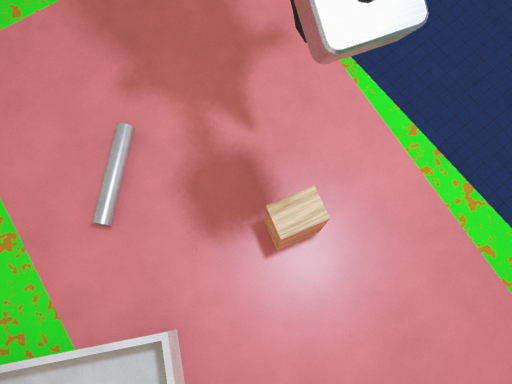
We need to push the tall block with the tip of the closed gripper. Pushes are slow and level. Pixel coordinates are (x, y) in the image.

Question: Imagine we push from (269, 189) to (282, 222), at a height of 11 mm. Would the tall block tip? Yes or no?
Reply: No
